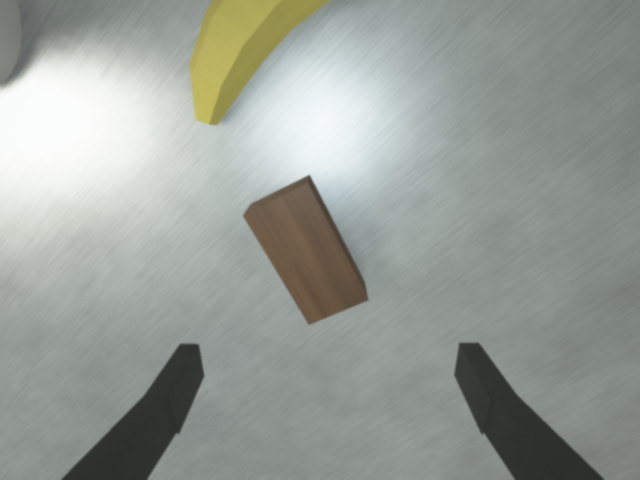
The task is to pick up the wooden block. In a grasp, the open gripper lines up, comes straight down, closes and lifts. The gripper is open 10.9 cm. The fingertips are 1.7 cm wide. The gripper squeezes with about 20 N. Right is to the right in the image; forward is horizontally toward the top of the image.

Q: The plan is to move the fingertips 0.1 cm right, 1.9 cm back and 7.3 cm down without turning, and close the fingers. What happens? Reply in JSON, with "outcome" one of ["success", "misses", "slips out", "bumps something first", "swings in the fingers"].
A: {"outcome": "slips out"}

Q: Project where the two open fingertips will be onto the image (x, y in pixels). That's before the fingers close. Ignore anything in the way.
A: (244, 306) and (415, 305)

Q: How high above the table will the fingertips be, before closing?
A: 1.4 cm

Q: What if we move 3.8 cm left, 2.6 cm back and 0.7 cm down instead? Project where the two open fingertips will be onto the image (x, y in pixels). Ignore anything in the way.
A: (133, 394) and (362, 394)

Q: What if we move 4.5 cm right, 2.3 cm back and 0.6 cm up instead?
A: (305, 412) and (557, 411)

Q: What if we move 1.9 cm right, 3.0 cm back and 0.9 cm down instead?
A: (254, 397) and (480, 396)

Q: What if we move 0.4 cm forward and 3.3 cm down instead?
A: (221, 308) and (435, 307)

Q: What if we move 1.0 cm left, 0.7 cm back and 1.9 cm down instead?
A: (195, 344) and (419, 343)

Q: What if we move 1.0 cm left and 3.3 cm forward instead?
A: (166, 293) and (441, 291)

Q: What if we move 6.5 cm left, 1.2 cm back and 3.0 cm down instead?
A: (100, 338) and (307, 337)

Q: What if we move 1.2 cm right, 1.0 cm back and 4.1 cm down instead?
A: (250, 324) and (450, 323)
